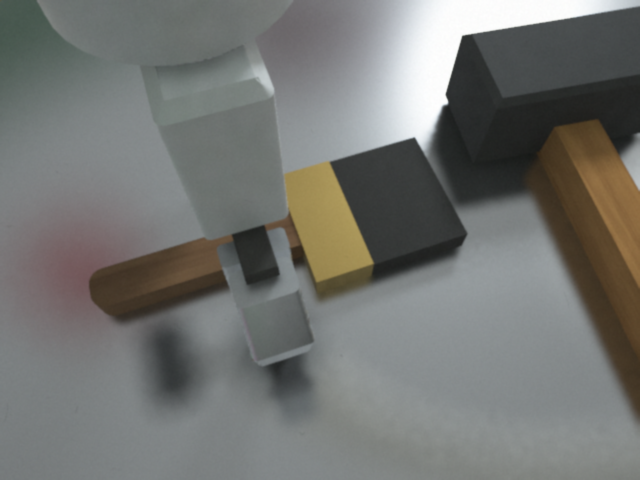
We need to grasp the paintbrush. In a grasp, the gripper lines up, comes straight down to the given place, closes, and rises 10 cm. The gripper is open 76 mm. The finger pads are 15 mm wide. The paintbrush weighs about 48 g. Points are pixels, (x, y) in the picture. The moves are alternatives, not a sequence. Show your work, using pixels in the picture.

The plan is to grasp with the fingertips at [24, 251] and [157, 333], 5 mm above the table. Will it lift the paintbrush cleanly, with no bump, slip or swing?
Way in: clear.
The fingers overlap it by 7 mm from their tips.
They meet a corner or a slope.
That's too steep for friction to hold.
Answer: No.

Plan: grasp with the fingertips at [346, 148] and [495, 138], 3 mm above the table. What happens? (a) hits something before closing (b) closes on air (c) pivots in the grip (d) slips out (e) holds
Way in: a finger hits the mallet at [528, 91].
Answer: a
